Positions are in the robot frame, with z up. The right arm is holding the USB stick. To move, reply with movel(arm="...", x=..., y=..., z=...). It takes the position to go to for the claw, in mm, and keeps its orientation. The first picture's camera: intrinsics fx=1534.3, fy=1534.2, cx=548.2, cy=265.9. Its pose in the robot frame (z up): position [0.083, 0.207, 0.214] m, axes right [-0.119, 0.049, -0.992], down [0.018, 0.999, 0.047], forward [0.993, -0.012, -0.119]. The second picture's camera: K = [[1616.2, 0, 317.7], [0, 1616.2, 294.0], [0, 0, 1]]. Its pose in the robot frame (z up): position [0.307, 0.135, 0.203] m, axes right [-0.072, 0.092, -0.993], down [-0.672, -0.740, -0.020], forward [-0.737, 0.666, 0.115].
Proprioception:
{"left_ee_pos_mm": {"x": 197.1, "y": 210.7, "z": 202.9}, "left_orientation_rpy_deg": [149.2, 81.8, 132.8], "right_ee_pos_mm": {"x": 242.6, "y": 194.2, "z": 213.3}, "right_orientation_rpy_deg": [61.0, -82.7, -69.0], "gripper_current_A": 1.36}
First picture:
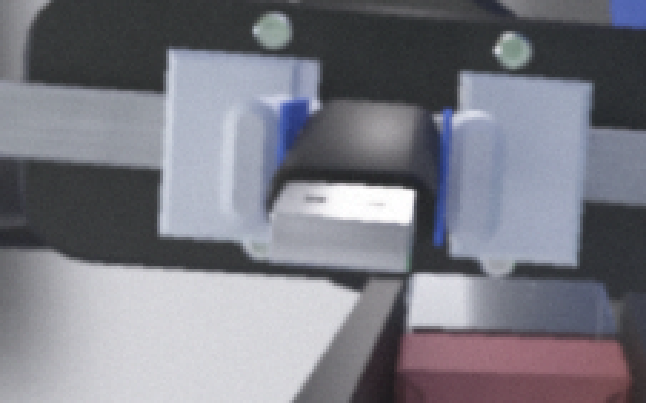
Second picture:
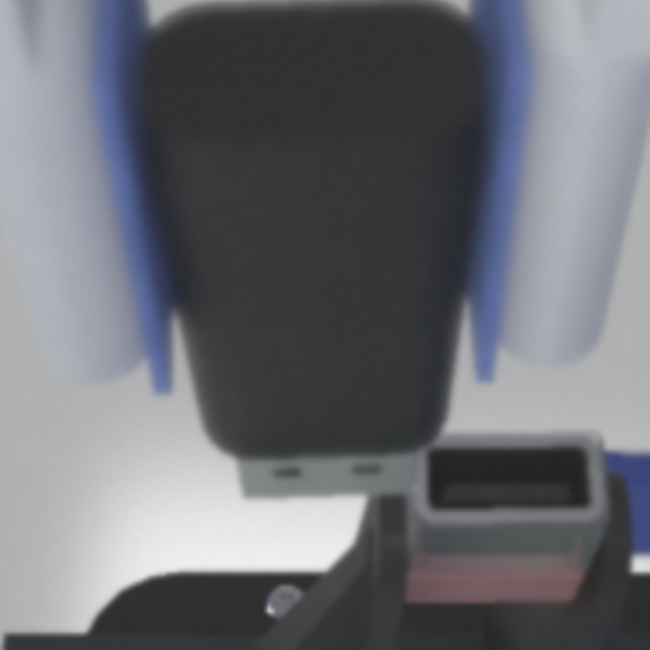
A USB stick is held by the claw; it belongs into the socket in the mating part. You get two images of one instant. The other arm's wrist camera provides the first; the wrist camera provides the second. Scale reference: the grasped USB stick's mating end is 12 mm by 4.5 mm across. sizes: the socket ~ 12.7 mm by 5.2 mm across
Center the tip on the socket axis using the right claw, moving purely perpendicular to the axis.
movel(arm="right", x=242.7, y=198.4, z=199.6)
